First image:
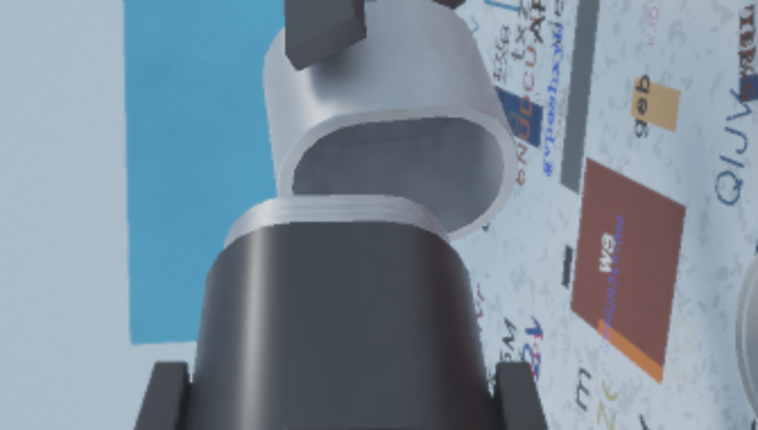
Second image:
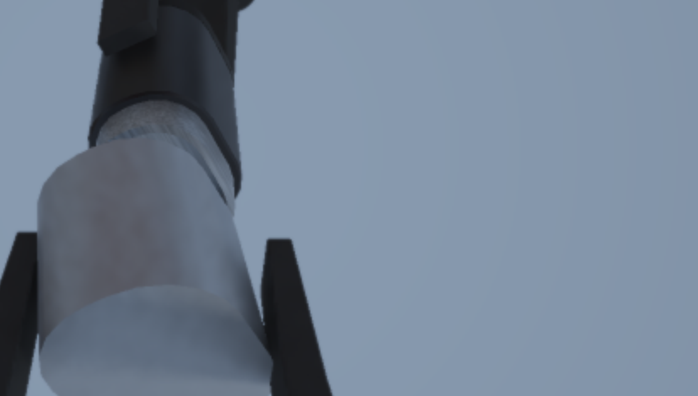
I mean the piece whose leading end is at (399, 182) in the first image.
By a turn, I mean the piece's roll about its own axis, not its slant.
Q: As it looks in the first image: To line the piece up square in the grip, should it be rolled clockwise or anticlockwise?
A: anticlockwise
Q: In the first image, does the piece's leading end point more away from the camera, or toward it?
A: toward
